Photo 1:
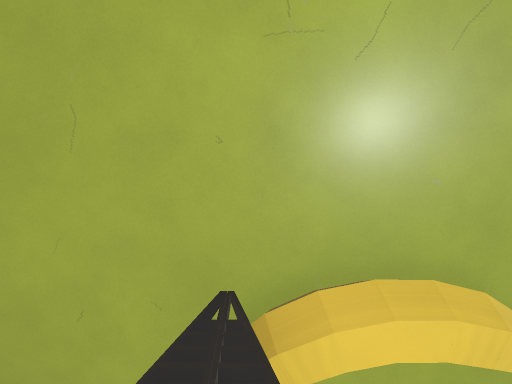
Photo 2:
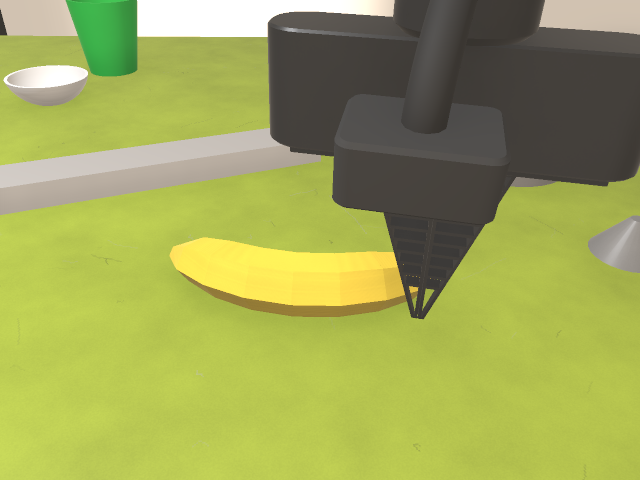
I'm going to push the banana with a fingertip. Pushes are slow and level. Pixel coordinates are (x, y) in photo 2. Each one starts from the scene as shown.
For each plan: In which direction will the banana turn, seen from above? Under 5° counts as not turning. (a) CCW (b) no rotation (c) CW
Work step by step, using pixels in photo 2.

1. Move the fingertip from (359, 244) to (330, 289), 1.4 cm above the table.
Center of mass: (297, 277)
Looking along the push, its line passes 2.0 cm left of the center of mass.
Pushing on the left turns it clockwise.
Answer: c

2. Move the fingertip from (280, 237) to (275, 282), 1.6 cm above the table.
Center of mass: (297, 277)
Looking along the push, its line passes 1.2 cm right of the center of mass.
Pushing on the right turns it counterclockwise.
Answer: a

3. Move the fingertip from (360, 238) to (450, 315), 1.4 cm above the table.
Center of mass: (297, 277)
Looking along the push, its line passes 5.3 cm left of the center of mass.
Pushing on the left turns it clockwise.
Answer: c
